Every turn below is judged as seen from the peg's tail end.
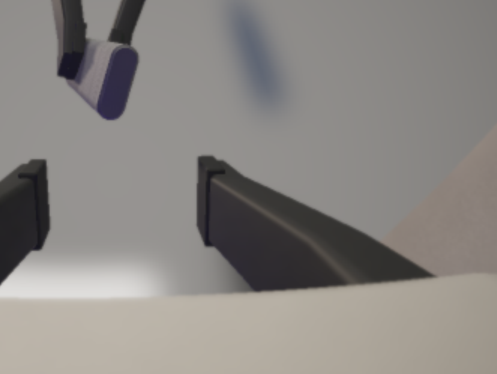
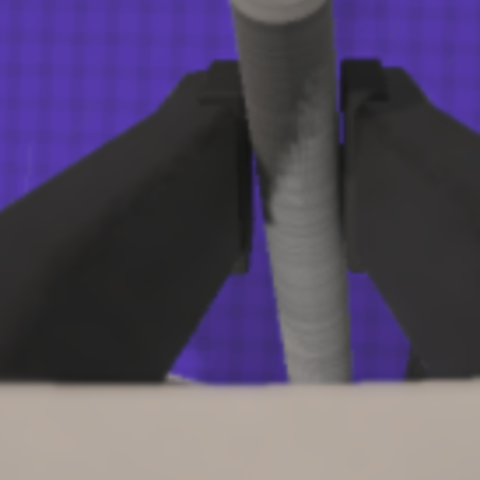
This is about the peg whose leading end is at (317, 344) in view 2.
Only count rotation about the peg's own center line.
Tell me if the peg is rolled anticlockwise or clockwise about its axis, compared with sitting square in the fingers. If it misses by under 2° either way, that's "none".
Anticlockwise
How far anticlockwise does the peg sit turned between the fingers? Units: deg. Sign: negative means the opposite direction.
4
